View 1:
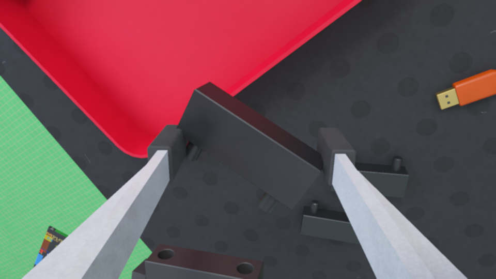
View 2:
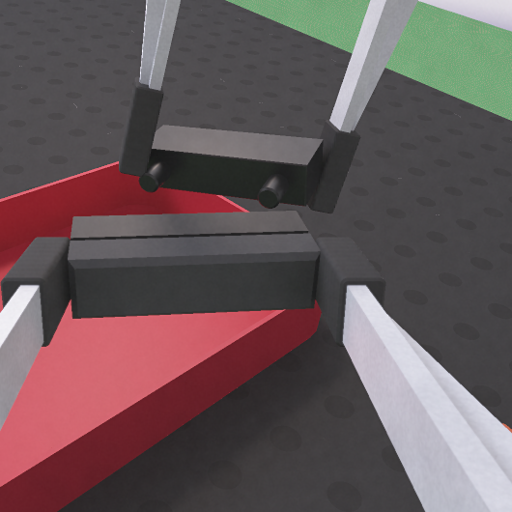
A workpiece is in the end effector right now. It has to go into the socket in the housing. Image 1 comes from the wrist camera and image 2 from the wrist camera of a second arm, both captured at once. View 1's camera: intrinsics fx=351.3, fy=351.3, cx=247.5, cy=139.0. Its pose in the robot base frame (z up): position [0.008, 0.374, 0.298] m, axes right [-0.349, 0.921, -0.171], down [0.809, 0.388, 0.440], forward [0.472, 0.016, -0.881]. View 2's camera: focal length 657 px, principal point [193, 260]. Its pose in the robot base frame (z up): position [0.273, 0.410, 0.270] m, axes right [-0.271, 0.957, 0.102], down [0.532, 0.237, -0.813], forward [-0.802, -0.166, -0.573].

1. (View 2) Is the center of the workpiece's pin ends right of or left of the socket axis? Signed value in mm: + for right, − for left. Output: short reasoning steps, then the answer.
Leading end at [205, 191], socket at [186, 239]
Gap along the axis ≈ 40.9 mm
Pushed straight in, it lands at [225, 251]
Its miss has a component of 35.1 px right
Scale that way ≈ 4.0 px/mm
Offset = 35.1 / 4.0 = 8.8 mm
Answer: 8.8
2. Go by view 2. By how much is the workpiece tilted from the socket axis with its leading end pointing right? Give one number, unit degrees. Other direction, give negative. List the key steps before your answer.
Leading end at [205, 191]
30 mm back along its center line: [237, 153]
If it were straight, that would be at [195, 158]
The difference has a component of 42.2 px right
At about 2.91 px/mm, that's 42.2 / 2.91 = 14.5 mm
Its back end leans asin(14.5 / 30) = 29° that way, so its leading end points left
Answer: -29
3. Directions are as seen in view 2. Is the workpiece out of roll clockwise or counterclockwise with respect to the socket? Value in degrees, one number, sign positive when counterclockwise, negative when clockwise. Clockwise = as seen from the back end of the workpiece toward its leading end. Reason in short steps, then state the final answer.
Across its leading end, its midline runs from [138, 182] to [278, 200]
Matched to the socket, that would run from [137, 178] to [278, 205]
So it's rolled about 4° clockwise
Answer: -4
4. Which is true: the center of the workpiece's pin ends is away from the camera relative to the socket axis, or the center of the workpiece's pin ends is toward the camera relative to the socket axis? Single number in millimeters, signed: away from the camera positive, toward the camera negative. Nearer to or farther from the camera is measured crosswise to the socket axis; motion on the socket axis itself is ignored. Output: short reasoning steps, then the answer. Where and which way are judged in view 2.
View 2: leading end at [205, 191], socket at [186, 239]
View 1: leading end at [226, 181], socket at [204, 261]
Let g be the gap along the axis, d the offset away from view 2's camera, and s the offset to the right in view 2
s ≈ 8.8 mm
In view 2 it looks 13.3 mm out along the axis: 0.45 g - 0.89 d + 0.05 s = 13.3
In view 1 it looks 32.1 mm out along the axis: 0.79 g + 0.49 d - 0.37 s = 32.1
Solving: g = 40.9 mm, d = 6.2 mm
Answer: 6.2
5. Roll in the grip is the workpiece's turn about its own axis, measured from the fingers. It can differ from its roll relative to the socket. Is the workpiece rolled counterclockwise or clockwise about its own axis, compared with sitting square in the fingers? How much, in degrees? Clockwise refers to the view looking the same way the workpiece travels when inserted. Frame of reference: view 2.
Clockwise, 20°
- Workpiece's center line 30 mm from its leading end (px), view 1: [258, 129]
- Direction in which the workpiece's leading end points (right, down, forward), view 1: [-0.45, 0.75, 0.48]
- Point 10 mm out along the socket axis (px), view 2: [182, 223]
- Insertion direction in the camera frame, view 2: [0.11, 0.47, -0.88]
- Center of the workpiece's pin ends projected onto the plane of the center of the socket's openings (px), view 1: [227, 259]
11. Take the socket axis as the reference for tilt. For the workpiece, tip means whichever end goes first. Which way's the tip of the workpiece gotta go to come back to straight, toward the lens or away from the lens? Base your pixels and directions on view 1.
Toward
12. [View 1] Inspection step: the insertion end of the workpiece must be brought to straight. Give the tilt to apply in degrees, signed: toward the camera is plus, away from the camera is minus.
16°
